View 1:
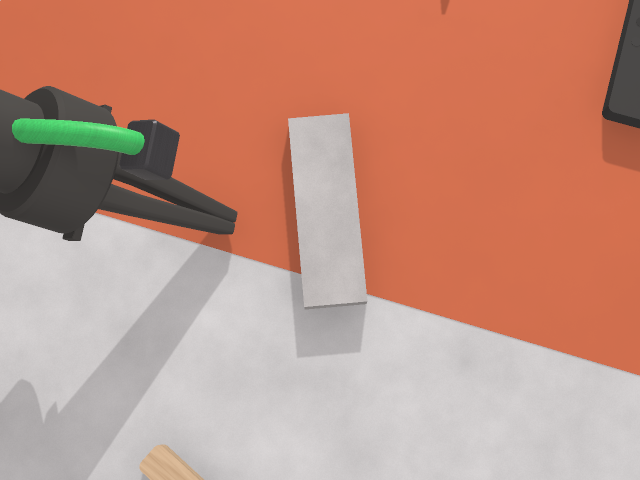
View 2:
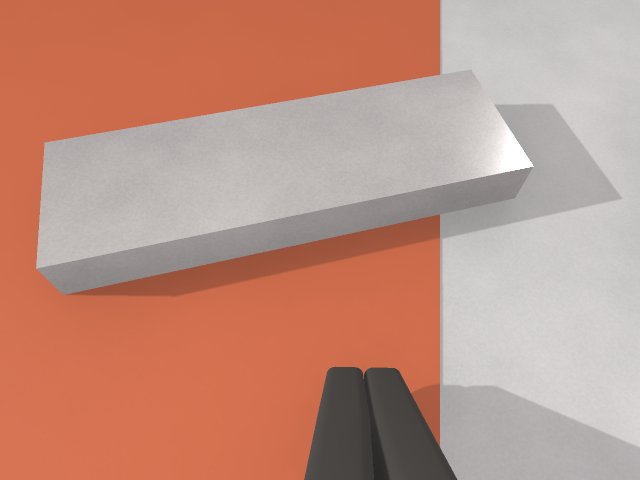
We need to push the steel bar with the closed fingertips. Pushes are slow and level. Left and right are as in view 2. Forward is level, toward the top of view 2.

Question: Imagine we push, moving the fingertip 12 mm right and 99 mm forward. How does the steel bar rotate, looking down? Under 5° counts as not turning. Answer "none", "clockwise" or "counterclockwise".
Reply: counterclockwise
